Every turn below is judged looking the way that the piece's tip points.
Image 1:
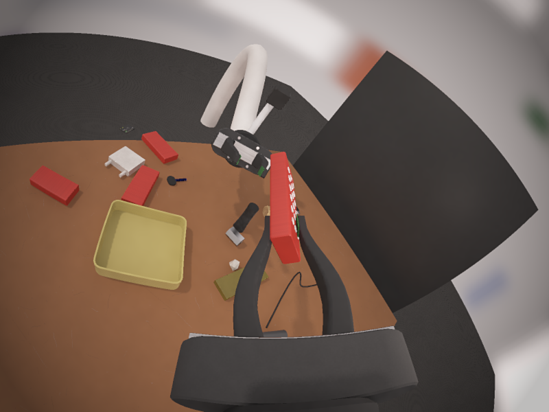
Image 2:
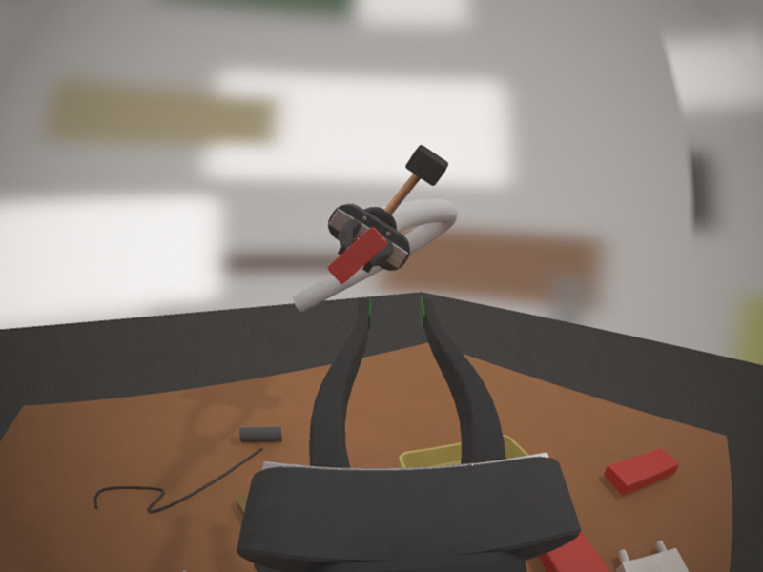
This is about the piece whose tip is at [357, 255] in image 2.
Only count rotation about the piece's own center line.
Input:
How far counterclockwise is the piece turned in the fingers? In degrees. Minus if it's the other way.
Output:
15
